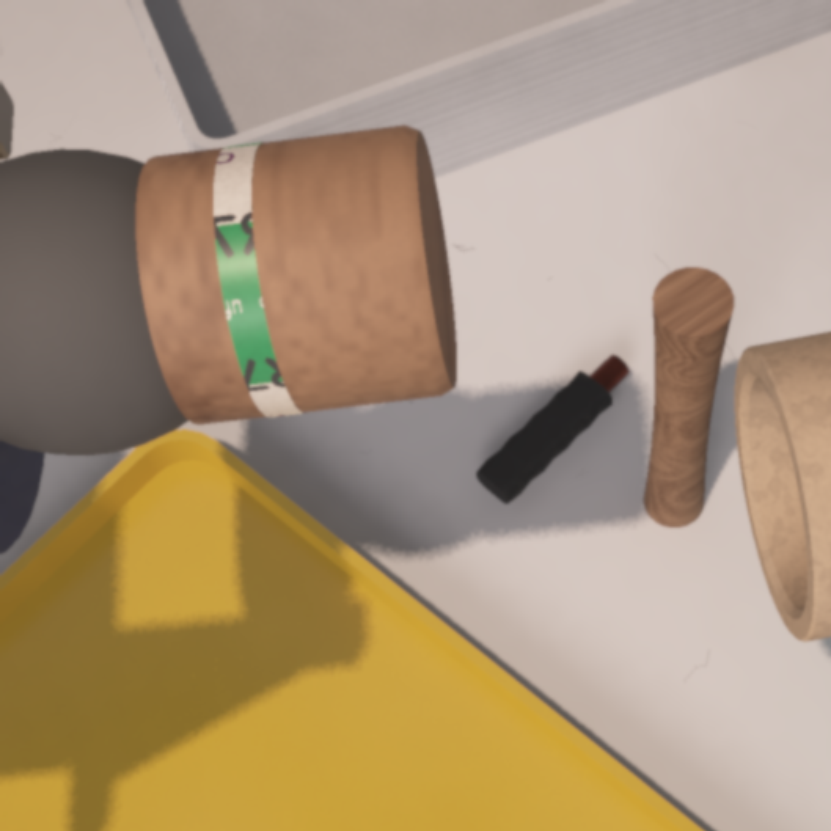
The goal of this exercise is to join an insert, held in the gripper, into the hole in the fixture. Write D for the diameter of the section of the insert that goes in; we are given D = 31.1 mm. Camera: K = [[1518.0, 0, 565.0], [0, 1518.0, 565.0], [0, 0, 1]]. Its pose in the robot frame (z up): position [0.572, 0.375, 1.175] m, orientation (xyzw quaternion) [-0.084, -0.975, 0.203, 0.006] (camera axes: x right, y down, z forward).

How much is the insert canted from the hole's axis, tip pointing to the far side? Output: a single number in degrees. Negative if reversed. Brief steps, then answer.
If it were straight, the insert would be seen about 89° from end-on
It's seen about 95° from end-on
Its tail end leans 95 - 89 = 6° to the far side, so its tip points to the near side
=> -6

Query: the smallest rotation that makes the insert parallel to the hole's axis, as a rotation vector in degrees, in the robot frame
[0, -3, 6]

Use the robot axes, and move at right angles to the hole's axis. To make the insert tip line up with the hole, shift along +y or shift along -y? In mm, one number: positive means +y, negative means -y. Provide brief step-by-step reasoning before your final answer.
Move toward the bottom of the picture ≈ 35.8 mm, along [-0.03, 0.87, -0.49]
Move to the far side ≈ 17.7 mm, along [0.01, -0.49, -0.87]
y: 35.8 × 0.87 + 17.7 × -0.49 = 22.5 mm
=> 22.5

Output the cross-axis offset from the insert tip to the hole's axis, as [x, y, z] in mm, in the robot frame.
[-0.7, 22.4, -33.1]

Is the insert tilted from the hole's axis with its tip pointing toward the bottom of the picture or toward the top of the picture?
down

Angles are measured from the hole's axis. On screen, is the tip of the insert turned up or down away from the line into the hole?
down

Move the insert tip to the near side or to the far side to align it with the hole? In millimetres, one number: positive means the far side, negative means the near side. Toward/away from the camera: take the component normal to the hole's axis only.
17.7

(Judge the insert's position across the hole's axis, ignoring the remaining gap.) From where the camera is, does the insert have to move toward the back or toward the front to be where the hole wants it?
back

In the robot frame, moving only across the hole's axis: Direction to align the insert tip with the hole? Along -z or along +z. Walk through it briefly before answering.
Move toward the bottom of the picture ≈ 35.8 mm, along [-0.03, 0.87, -0.49]
Move to the far side ≈ 17.7 mm, along [0.01, -0.49, -0.87]
z: 35.8 × -0.49 + 17.7 × -0.87 = -32.9 mm
=> -z
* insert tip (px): (438, 261)
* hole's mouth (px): (771, 495)
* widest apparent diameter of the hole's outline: 236 px
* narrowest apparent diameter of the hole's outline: 47 px
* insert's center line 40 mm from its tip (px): (99, 302)
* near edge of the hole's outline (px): (798, 502)
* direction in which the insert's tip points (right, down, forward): [0.99, -0.11, -0.03]

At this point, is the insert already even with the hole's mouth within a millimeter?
no
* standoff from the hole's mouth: 37.5 mm
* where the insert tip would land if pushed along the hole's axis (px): (752, 204)
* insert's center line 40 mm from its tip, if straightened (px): (94, 323)
